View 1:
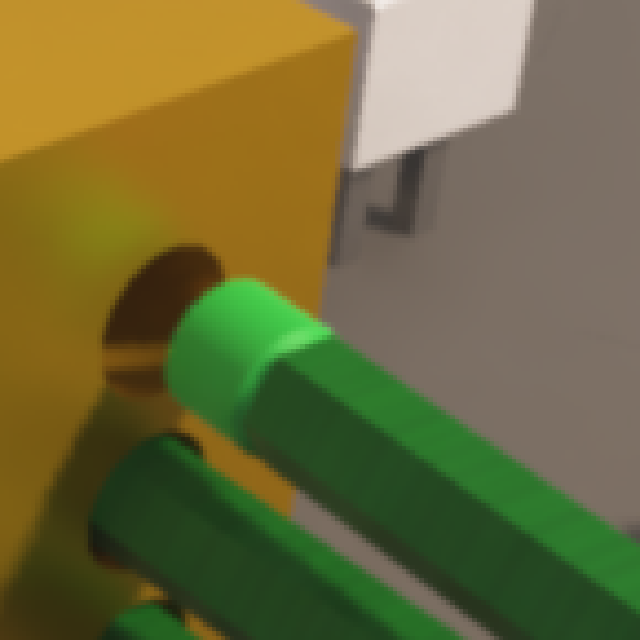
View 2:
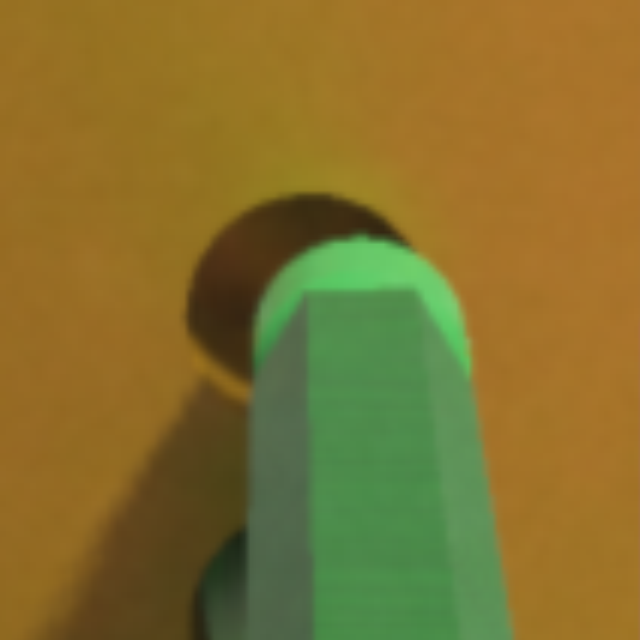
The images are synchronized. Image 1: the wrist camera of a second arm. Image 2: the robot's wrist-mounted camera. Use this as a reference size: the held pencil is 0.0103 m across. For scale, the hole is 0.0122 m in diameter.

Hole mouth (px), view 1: (163, 323)
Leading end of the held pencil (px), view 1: (213, 338)
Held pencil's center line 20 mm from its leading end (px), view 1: (393, 468)
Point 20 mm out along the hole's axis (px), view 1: (355, 446)
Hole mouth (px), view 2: (309, 314)
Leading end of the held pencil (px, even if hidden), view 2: (359, 339)
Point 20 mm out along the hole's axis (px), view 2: (340, 403)
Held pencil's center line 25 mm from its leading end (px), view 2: (366, 454)
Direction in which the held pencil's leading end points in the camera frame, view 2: [0.06, -0.18, 0.98]
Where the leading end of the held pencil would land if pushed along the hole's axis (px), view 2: (354, 326)
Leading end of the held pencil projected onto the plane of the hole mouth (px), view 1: (185, 321)

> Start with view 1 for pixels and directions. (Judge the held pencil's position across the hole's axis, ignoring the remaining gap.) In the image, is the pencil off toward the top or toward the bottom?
Top

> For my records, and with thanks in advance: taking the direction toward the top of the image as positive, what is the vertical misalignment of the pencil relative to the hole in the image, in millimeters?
+0.9 mm

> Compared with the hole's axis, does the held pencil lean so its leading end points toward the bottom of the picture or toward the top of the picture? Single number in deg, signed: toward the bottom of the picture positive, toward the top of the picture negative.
-2

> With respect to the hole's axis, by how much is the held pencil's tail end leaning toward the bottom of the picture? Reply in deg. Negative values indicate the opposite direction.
+2

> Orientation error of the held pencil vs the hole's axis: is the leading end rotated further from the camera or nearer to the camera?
Further

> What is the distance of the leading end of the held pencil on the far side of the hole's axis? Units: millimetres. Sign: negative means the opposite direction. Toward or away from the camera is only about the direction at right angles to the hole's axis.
+2.1

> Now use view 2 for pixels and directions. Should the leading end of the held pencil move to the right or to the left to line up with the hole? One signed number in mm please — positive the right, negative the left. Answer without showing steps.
-2.2

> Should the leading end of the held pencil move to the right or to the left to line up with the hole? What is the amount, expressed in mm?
Left, 2.2 mm
